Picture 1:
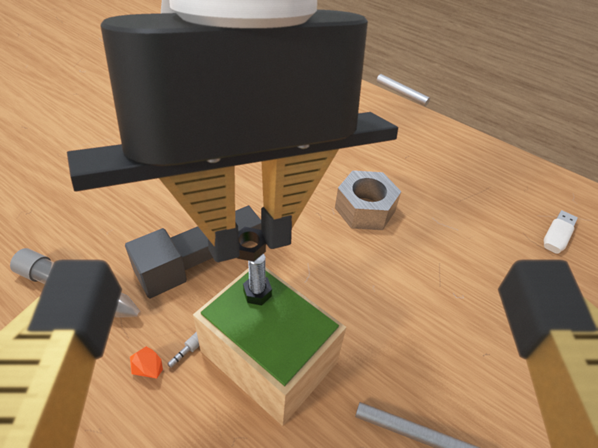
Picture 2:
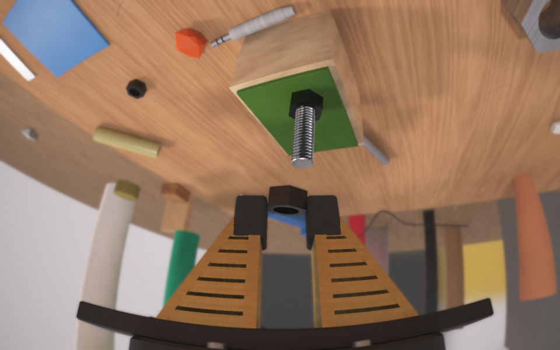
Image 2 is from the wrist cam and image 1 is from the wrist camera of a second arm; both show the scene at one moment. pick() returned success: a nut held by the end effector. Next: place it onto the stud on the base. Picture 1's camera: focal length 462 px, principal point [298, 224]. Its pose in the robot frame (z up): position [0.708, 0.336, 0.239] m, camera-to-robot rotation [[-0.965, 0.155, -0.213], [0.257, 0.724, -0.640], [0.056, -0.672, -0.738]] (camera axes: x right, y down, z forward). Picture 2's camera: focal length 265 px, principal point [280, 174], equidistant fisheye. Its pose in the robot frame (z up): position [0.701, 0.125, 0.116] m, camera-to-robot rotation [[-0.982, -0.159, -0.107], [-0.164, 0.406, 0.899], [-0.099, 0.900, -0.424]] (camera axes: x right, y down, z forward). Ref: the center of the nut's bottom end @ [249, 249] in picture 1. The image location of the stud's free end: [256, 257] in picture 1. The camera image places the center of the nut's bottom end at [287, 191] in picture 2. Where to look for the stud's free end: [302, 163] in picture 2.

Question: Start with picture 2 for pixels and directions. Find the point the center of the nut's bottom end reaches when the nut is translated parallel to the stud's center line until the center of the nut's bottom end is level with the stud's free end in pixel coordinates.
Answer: [290, 165]
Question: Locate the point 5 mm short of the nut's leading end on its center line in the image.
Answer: [286, 205]
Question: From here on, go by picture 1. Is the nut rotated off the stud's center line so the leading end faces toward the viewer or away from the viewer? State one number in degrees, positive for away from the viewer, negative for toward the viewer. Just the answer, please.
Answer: +2
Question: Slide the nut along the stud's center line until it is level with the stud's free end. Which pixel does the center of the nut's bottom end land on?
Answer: [249, 263]
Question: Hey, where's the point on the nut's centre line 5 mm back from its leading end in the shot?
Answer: [249, 242]
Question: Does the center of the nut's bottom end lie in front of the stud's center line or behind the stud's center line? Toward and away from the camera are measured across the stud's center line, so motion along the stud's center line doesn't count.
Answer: in front
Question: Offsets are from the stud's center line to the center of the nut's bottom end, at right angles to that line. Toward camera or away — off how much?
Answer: 3.4 mm toward the camera.
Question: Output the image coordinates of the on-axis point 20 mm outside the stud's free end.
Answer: [256, 228]
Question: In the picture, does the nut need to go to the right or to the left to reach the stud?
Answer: It needs to go to the right.
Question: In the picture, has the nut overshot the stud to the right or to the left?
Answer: It has overshot to the left.
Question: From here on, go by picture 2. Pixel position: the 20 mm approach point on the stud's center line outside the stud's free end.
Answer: [298, 218]
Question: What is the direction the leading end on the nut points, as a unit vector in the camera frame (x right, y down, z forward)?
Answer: [0.10, -0.92, 0.38]
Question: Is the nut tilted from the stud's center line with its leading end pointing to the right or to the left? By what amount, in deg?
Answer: 0°
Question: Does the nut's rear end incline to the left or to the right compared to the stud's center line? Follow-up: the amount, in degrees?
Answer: 0°
